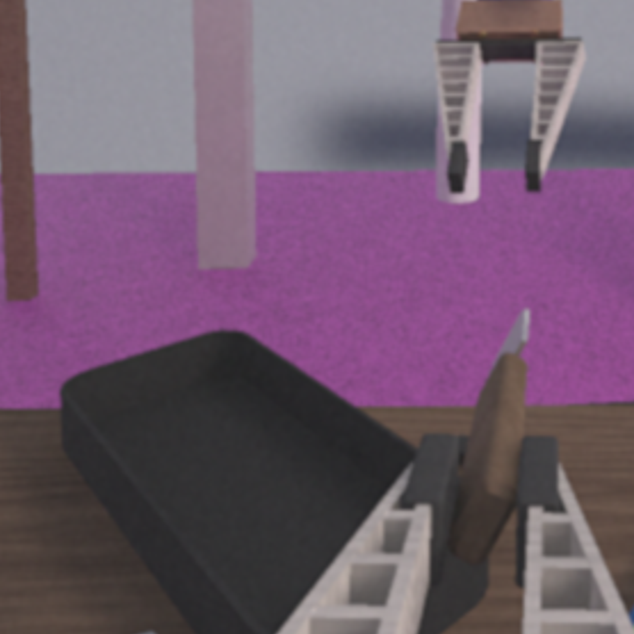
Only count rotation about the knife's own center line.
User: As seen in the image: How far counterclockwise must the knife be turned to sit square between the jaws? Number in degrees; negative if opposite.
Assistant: 27
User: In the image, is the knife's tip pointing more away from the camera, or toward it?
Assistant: Away
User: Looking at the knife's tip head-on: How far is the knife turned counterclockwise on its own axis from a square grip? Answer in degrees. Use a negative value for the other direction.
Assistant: 27
